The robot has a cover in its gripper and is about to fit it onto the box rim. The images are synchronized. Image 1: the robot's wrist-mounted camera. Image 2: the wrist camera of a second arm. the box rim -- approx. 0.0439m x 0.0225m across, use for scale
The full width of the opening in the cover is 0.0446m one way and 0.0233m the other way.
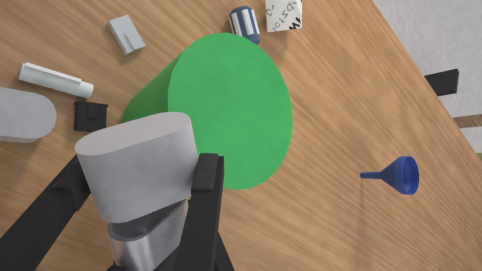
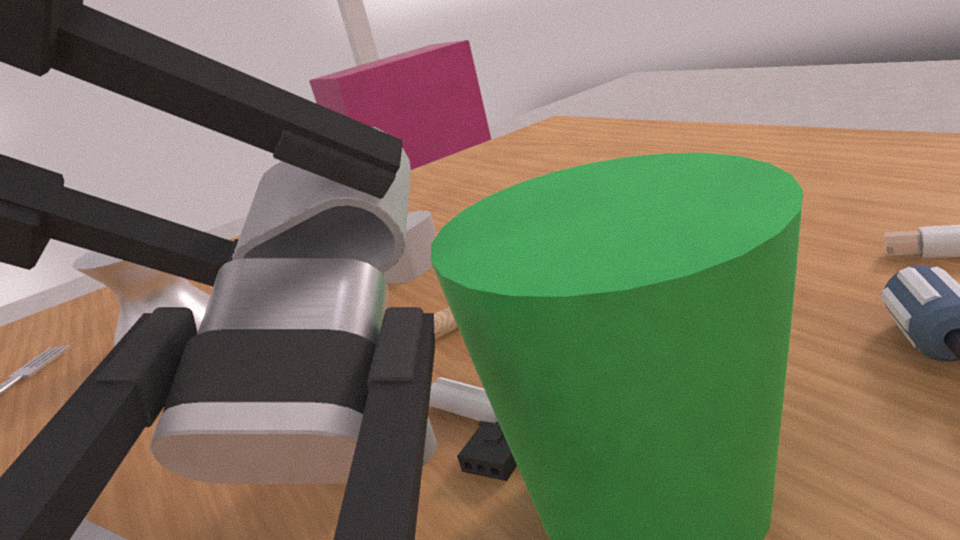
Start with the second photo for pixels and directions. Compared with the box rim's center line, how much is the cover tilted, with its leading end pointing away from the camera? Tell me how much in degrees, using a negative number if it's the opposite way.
-6

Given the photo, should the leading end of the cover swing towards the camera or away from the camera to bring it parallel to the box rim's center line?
away

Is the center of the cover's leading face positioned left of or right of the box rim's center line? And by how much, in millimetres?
1.7 mm right

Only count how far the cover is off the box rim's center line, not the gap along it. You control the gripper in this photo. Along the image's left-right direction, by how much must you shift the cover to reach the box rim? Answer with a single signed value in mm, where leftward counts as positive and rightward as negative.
+1.7 mm

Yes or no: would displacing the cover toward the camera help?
No

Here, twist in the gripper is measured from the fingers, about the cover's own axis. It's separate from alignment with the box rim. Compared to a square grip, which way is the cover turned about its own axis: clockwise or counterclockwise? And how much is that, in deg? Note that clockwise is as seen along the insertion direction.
30° counterclockwise

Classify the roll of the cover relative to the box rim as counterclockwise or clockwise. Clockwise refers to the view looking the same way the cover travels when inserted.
clockwise

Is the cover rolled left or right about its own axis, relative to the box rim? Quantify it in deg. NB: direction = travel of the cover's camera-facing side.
30° left
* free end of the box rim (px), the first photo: (149, 210)
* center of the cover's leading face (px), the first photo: (152, 194)
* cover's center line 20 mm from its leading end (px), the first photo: (142, 158)
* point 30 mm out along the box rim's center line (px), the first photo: (140, 158)
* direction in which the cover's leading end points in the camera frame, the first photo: [0.11, 0.90, 0.43]
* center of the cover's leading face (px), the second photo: (317, 257)
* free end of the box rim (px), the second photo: (304, 287)
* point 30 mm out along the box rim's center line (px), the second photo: (322, 207)
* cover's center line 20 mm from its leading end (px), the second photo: (327, 210)
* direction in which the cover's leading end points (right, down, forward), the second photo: [0.03, 0.69, -0.72]
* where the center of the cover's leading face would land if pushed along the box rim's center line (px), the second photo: (311, 283)
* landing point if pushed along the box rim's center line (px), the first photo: (155, 208)
